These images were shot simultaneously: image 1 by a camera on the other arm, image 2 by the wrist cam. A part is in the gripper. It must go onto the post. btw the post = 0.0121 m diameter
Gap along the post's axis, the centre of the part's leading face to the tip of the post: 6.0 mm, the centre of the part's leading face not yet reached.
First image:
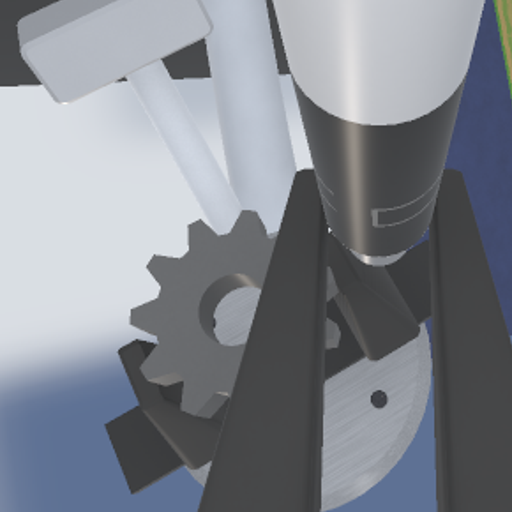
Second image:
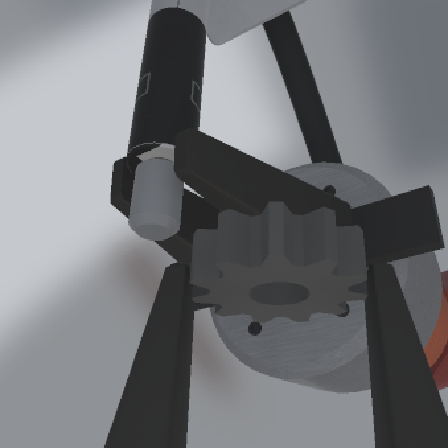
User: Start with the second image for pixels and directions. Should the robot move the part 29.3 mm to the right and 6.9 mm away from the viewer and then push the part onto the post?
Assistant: Not yet. That move goes the wrong way. Move the part 29.3 mm to the left and 6.9 mm away from the viewer. Then push it straight on.
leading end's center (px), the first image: (234, 309)
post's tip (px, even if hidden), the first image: (378, 236)
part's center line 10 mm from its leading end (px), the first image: (244, 318)
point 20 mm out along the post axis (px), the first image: (378, 260)
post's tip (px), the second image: (153, 232)
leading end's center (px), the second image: (278, 247)
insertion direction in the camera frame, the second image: [-0.01, -0.87, 0.49]
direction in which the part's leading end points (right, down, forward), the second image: [-0.01, -0.89, 0.46]
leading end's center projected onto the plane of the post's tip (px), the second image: (278, 224)
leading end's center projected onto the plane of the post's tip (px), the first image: (227, 303)
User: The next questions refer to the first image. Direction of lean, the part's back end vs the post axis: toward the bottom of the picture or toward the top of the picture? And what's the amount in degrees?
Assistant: down, 1°
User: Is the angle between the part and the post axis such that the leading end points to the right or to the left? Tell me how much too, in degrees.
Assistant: left, 1°
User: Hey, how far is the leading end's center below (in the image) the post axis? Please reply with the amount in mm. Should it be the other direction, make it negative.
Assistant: 12.5
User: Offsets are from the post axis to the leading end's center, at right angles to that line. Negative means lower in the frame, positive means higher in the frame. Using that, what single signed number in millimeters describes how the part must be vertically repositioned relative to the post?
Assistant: +12.5 mm
